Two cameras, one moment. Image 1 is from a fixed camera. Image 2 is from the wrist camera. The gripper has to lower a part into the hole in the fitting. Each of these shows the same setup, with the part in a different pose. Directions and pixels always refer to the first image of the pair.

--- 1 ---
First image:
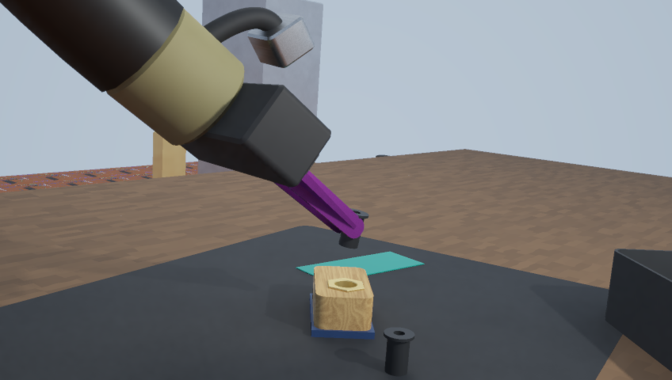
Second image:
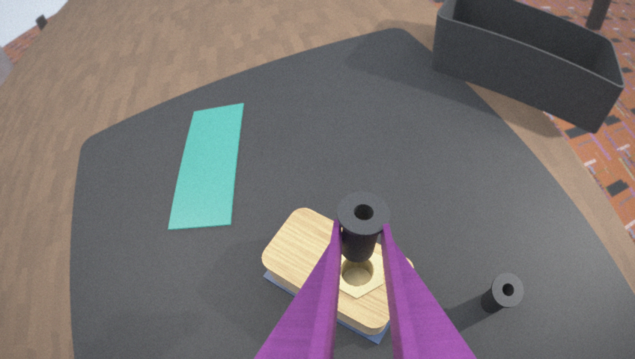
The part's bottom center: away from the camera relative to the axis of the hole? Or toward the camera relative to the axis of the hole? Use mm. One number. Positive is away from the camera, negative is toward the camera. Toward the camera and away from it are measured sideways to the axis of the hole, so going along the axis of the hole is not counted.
0

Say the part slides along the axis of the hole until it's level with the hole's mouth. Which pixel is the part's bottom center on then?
(345, 283)

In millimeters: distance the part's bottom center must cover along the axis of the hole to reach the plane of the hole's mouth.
30 mm

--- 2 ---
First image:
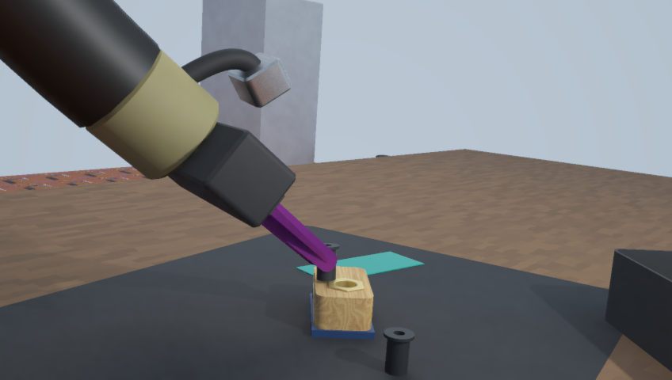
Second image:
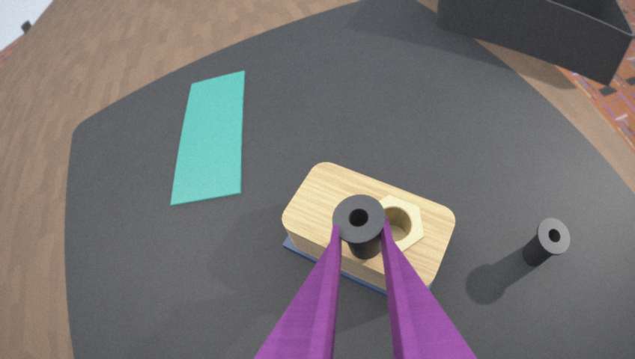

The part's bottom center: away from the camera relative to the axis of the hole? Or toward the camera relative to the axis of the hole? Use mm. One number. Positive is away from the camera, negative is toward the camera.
6

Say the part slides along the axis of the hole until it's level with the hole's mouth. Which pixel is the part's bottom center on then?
(326, 280)

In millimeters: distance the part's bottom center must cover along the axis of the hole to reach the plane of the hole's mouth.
1 mm

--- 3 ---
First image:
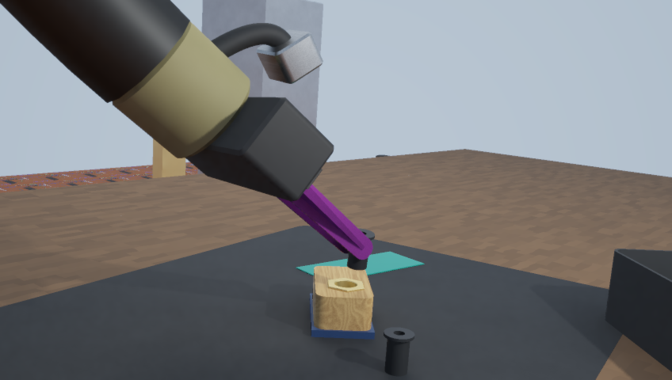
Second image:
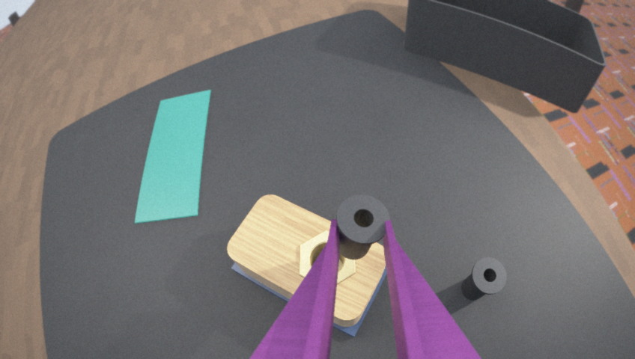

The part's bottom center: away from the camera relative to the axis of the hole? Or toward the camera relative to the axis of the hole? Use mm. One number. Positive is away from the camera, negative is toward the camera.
-10

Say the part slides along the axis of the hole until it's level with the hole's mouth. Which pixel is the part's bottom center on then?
(355, 288)

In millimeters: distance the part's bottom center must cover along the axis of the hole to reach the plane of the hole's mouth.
17 mm

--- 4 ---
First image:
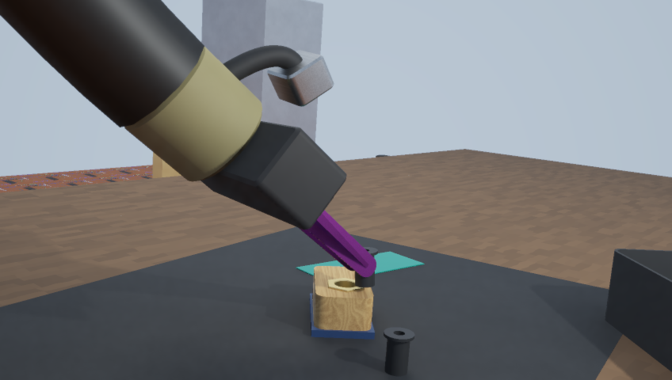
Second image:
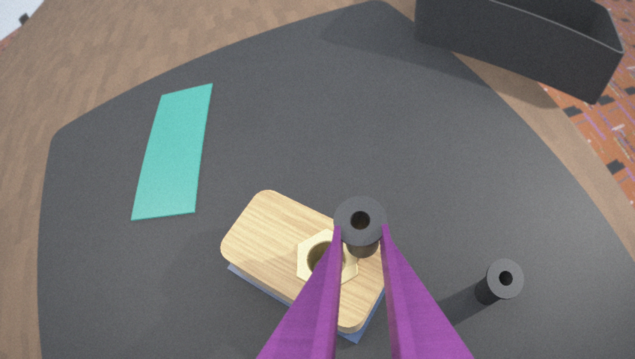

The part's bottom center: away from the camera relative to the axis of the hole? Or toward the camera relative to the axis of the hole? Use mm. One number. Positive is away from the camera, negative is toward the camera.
-10

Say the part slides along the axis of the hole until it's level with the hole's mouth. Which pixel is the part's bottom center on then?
(364, 289)

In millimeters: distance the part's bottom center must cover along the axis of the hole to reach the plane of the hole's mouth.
4 mm
